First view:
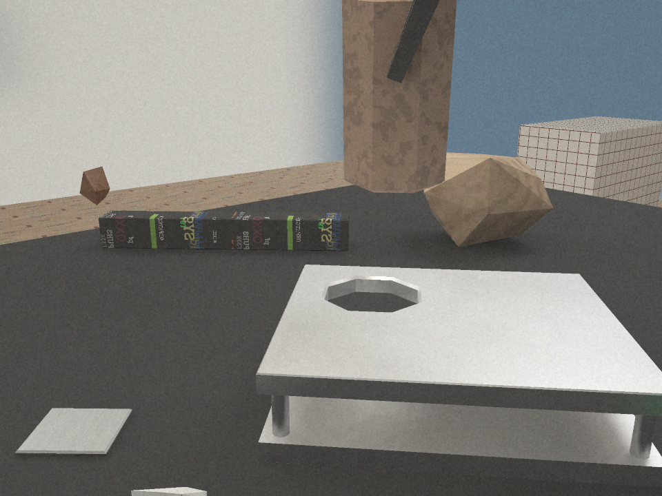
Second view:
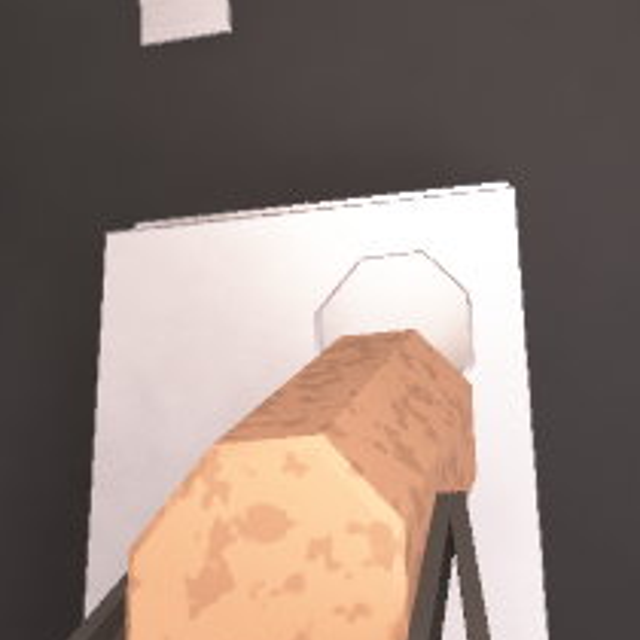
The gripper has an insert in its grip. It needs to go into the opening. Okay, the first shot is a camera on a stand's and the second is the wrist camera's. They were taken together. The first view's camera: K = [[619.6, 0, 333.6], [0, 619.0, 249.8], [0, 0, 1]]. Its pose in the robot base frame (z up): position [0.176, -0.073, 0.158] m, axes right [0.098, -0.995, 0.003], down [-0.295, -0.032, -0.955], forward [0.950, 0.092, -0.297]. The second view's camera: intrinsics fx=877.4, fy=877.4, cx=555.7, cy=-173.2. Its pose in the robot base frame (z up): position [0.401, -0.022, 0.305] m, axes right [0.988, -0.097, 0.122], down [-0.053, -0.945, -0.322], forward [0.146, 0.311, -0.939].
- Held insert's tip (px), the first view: [394, 175]
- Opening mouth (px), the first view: [371, 292]
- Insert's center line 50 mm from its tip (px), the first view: [398, 21]
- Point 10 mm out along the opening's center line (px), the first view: [372, 266]
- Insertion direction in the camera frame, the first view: [0.00, 0.95, 0.30]
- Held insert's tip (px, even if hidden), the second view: [383, 435]
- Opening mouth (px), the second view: [394, 338]
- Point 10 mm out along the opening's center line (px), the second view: [392, 349]
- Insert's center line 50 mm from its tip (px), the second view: [287, 574]
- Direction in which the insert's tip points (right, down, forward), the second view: [0.05, 0.31, 0.95]
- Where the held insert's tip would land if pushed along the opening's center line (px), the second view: [395, 372]
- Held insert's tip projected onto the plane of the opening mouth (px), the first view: [390, 293]
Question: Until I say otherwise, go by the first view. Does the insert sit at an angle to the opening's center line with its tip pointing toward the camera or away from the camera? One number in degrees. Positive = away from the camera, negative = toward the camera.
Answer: 10
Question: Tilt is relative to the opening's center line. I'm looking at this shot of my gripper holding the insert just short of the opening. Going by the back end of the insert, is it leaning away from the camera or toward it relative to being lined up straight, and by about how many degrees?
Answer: Toward the camera, 10°
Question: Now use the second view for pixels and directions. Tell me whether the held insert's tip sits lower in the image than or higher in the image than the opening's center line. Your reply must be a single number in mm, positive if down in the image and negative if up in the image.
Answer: 6.6
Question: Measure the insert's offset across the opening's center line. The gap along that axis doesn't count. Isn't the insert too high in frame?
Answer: No
